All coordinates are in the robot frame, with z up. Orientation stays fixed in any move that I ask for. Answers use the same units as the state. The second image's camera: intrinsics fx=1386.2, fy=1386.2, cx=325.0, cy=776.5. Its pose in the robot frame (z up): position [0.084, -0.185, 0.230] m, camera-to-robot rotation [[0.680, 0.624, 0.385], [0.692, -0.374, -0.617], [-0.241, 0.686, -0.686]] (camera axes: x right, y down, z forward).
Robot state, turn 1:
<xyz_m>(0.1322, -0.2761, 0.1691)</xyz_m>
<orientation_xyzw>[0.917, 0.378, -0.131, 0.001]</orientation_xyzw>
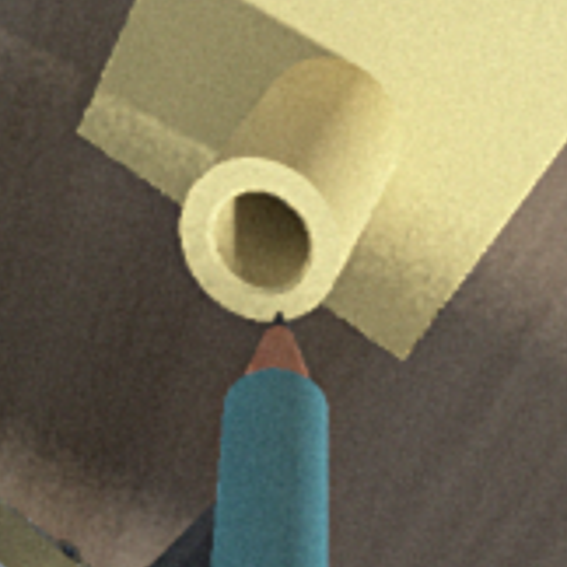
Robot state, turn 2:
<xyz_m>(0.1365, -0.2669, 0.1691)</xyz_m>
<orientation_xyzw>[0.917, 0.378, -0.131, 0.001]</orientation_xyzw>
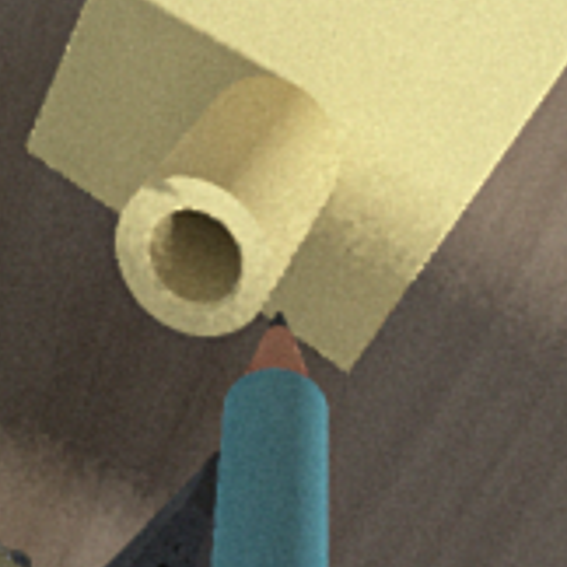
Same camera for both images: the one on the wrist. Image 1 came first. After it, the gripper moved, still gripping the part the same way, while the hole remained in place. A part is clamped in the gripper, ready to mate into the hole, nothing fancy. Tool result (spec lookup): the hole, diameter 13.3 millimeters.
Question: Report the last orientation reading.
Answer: [0.917, 0.378, -0.131, 0.001]

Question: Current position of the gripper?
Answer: (0.1365, -0.2669, 0.1691)

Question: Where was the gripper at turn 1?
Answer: (0.1322, -0.2761, 0.1691)
